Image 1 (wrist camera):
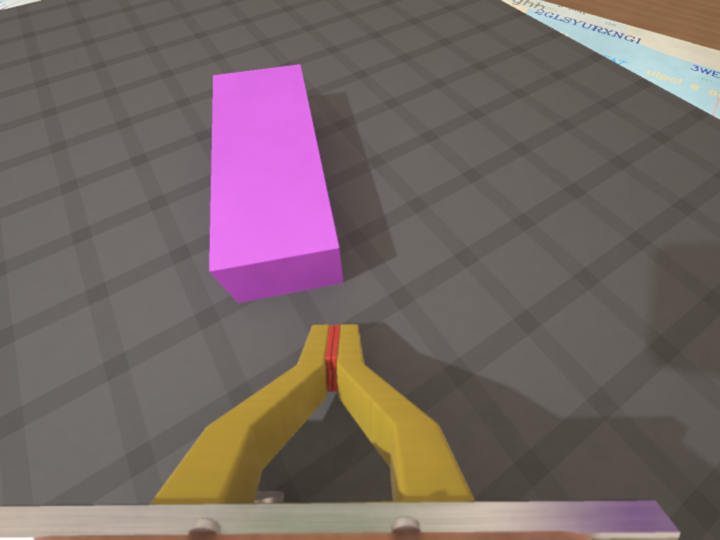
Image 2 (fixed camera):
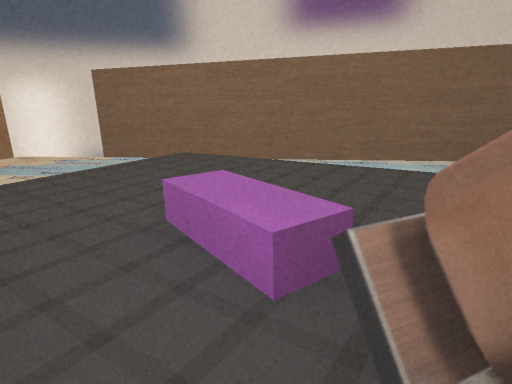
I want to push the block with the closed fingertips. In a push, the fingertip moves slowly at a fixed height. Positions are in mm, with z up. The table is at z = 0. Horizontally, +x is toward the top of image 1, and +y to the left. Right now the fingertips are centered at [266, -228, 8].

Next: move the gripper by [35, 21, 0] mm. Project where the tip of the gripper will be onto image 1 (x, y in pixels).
[290, 262]

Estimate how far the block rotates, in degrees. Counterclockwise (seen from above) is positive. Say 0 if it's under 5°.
0

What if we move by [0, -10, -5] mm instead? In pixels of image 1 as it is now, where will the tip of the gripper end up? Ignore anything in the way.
[361, 344]

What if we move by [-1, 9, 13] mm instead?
[305, 334]
